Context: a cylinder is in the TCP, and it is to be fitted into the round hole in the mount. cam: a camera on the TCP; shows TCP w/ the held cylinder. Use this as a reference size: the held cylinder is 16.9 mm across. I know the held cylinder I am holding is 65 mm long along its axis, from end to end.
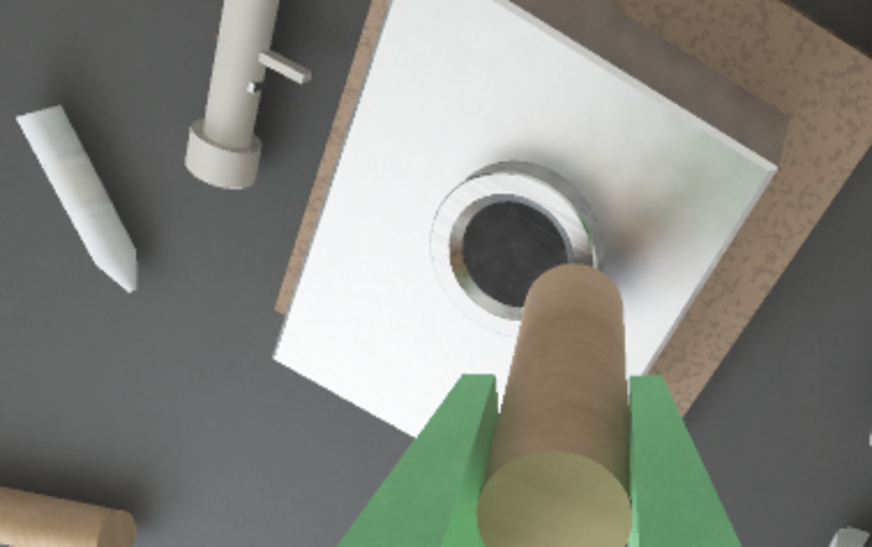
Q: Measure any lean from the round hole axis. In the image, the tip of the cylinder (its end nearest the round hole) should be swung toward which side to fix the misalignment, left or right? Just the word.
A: right

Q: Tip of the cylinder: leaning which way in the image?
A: Left

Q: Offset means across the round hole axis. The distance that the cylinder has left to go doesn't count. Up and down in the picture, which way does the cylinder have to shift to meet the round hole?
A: Up

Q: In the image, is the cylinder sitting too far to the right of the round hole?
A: Yes

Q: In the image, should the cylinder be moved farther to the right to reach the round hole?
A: No

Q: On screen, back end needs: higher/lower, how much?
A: Lower, 3.4°
